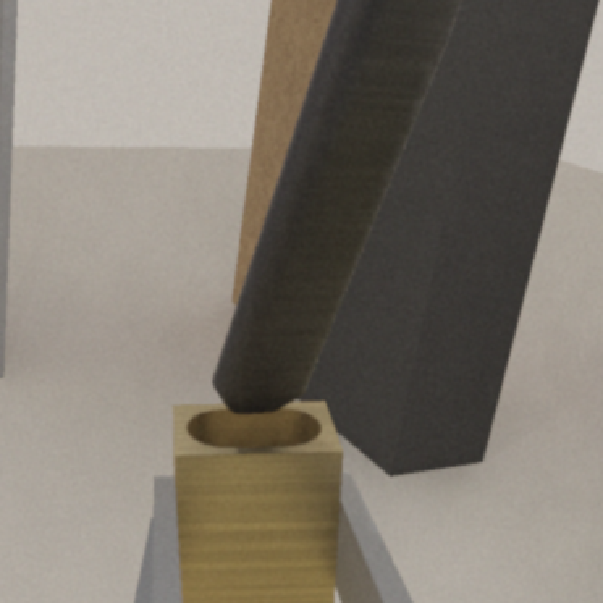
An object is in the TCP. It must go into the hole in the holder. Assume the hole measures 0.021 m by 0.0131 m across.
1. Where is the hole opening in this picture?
(253, 427)
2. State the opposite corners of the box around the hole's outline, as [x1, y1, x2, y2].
[186, 407, 321, 447]
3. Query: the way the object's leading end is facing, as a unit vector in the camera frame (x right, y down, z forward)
[-0.22, 0.77, 0.60]
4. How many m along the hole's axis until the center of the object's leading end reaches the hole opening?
0.004 m
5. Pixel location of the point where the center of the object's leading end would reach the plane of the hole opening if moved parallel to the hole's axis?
(251, 426)
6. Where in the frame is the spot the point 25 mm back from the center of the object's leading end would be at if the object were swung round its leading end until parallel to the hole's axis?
(255, 247)
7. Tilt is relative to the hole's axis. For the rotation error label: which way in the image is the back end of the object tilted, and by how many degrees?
Right, 15°
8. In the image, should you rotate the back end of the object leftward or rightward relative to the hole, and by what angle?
Leftward, 15°
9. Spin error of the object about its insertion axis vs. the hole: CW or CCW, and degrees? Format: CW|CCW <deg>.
CCW 20
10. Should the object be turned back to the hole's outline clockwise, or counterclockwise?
clockwise
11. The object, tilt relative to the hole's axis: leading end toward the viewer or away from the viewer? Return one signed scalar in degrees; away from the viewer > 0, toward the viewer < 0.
14
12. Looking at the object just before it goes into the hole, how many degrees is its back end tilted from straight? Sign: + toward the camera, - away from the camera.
+14°
